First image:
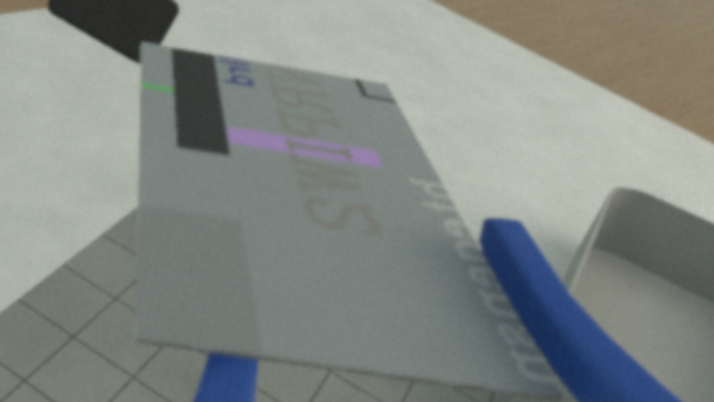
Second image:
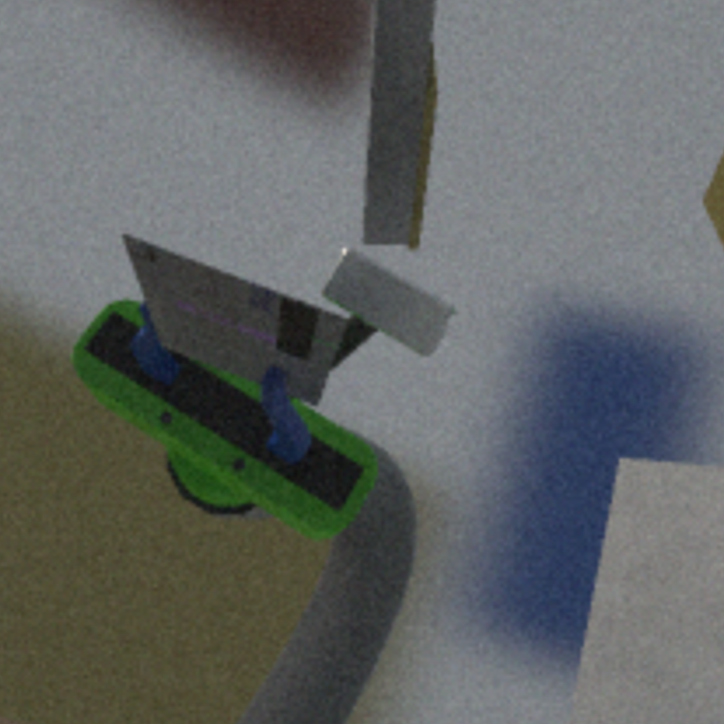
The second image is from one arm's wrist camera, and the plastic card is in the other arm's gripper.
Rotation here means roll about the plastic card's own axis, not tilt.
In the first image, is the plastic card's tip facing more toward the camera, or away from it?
away
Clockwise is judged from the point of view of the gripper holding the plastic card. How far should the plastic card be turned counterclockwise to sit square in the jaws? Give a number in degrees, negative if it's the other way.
+11
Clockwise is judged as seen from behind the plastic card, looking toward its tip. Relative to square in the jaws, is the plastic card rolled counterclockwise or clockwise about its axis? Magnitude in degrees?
clockwise, 11 deg
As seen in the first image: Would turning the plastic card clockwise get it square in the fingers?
no
